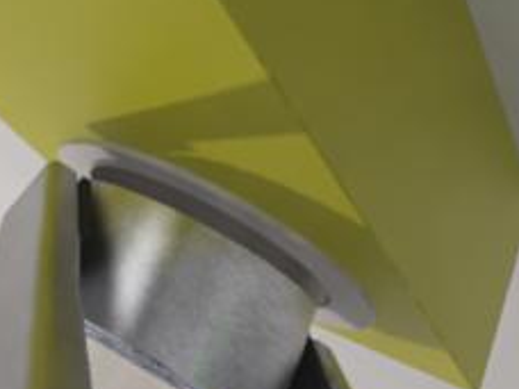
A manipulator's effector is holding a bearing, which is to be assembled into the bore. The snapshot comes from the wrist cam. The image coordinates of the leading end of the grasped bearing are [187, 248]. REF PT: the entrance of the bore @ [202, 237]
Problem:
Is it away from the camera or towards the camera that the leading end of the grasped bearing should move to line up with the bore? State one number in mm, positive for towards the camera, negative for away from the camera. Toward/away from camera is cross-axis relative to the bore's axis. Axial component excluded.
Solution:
-2

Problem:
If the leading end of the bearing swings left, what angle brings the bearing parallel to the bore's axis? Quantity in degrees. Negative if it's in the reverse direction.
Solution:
-1

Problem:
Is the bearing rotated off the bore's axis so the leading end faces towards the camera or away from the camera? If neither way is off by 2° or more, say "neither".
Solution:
neither

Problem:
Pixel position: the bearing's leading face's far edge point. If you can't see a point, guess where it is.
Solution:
[178, 267]

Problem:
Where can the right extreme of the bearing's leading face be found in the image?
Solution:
[313, 315]

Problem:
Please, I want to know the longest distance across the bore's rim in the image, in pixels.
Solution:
273

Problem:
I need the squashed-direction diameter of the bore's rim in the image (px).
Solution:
57

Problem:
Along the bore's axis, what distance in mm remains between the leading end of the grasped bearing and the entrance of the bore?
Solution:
4 mm

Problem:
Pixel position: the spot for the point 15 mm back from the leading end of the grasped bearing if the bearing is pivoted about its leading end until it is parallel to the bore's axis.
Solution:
[148, 329]

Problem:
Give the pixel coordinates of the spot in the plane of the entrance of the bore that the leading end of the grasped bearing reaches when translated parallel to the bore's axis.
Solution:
[195, 230]
